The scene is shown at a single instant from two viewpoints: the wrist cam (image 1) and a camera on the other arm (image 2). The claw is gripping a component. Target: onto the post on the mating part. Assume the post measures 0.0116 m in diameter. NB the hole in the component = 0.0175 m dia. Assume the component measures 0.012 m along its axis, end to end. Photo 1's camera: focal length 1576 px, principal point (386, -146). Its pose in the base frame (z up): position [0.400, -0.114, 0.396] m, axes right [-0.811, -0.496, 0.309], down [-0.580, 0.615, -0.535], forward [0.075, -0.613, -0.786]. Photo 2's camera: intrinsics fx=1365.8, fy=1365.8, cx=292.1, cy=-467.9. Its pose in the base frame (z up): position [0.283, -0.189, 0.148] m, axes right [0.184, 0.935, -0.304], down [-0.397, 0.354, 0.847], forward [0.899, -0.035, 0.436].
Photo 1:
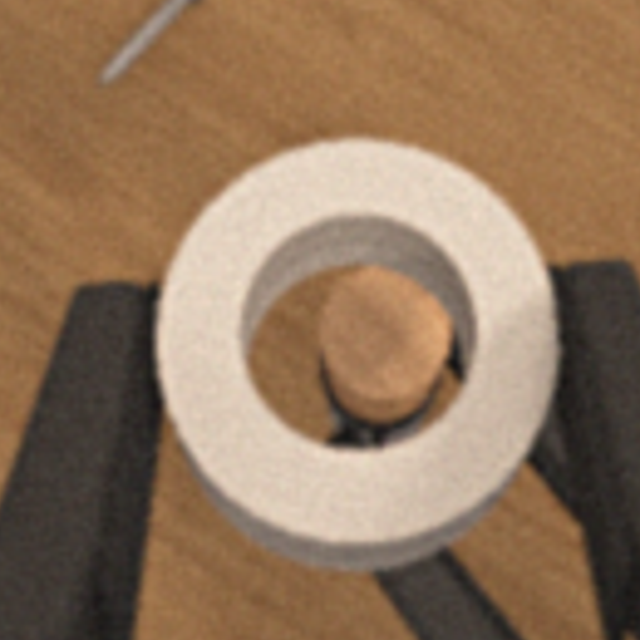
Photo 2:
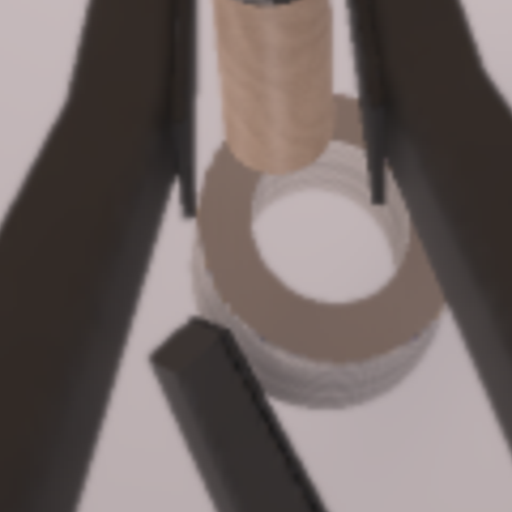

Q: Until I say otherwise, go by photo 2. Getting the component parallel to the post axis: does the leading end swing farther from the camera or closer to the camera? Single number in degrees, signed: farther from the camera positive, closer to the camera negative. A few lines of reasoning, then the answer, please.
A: Leading end at (331, 217)
10 mm back along its center line: (320, 259)
If it were straight, that would be at (332, 268)
The difference has a component of 9.2 px farther from the camera
At about 8.7 px/mm, that's 9.2 / 8.7 = 1.1 mm
Its back end leans asin(1.1 / 10) = 6° that way, so its leading end points closer to the camera
Final answer: 6

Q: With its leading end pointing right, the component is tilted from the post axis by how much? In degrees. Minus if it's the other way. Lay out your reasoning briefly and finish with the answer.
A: Leading end at (331, 217)
10 mm back along its center line: (320, 259)
If it were straight, that would be at (332, 268)
The difference has a component of 11.5 px left
At about 8.81 px/mm, that's 11.5 / 8.81 = 1.3 mm
Its back end leans asin(1.3 / 10) = 7° that way, so its leading end points right
Final answer: 7

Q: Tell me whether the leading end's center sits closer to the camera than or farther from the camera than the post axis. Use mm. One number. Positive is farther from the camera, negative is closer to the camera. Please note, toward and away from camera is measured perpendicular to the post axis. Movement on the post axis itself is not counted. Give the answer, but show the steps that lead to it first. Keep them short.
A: Leading end at (331, 217), post at (278, 122)
Gap along the axis ≈ 14.7 mm
Pushed straight on, it lands at (329, 136)
Its miss has a component of 15.4 px closer to the camera
Scale that way ≈ 8.68 px/mm
Offset = 15.4 / 8.68 = 1.8 mm
Final answer: -1.8

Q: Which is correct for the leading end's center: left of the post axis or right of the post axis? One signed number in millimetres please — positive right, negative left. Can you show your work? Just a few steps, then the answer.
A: Leading end at (331, 217), post at (278, 122)
Gap along the axis ≈ 14.7 mm
Pushed straight on, it lands at (329, 136)
Its miss has a component of 49.6 px right
Scale that way ≈ 9.61 px/mm
Offset = 49.6 / 9.61 = 5.2 mm
Final answer: 5.2
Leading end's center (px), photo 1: (355, 371)
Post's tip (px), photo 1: (384, 331)
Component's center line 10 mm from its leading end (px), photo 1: (358, 334)
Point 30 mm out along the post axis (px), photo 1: (390, 280)
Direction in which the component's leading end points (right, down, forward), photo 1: [-0.04, 0.55, 0.84]
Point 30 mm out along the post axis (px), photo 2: (287, 281)
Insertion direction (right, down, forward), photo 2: [-0.03, -0.84, -0.53]
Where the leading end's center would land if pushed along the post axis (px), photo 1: (356, 388)
